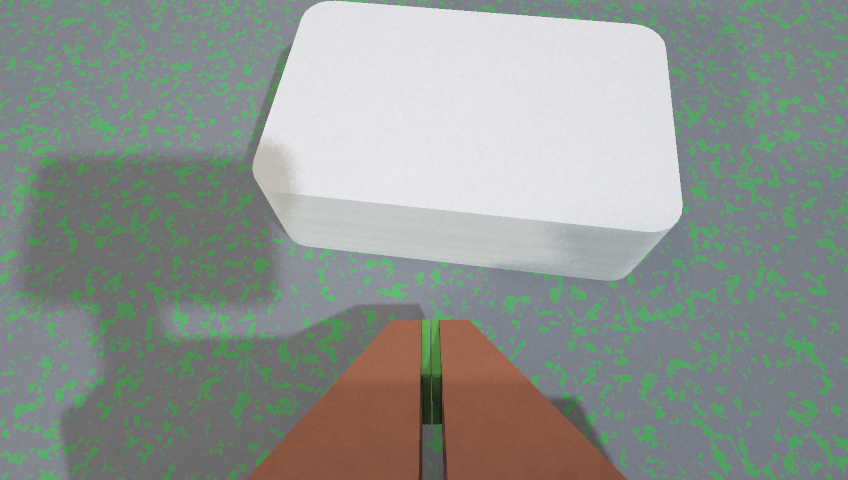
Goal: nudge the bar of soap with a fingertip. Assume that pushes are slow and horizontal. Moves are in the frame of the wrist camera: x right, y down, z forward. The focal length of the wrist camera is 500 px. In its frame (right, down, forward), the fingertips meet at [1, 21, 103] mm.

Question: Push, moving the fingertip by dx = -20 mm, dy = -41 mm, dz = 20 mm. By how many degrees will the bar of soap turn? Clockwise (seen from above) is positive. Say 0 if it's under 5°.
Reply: 24
